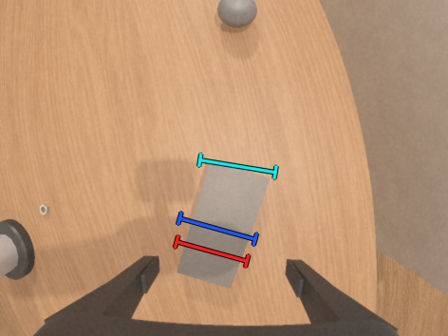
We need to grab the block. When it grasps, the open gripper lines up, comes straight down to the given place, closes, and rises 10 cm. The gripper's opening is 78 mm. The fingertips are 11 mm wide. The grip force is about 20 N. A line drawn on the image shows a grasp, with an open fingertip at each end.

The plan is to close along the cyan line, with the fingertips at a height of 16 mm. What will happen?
It slips out as the fingers close.
